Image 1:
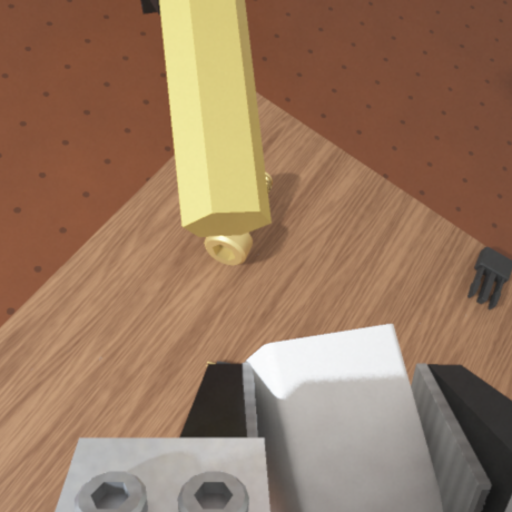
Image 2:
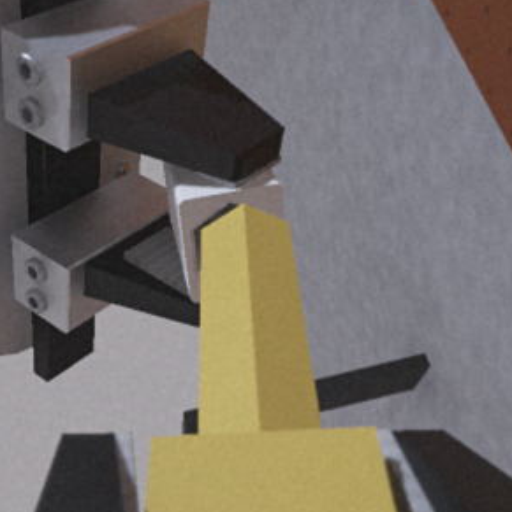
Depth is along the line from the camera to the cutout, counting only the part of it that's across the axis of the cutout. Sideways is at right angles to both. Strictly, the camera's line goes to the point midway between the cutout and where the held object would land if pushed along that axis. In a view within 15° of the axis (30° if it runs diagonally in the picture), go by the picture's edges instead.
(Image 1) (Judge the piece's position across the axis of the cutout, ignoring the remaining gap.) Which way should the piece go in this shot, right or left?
It should go right.
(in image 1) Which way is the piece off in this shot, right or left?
It's off to the left.
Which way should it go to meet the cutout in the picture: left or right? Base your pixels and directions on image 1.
Right
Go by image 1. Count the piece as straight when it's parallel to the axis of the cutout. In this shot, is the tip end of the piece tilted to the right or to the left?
It's tilted to the left.
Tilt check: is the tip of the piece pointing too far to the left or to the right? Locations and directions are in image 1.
left
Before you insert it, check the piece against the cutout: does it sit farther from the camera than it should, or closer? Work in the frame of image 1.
Closer
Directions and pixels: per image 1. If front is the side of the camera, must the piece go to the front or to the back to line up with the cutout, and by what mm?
To the back, 4 mm.
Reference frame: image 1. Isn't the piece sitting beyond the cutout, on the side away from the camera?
No
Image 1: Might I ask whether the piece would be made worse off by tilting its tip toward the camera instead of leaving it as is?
No
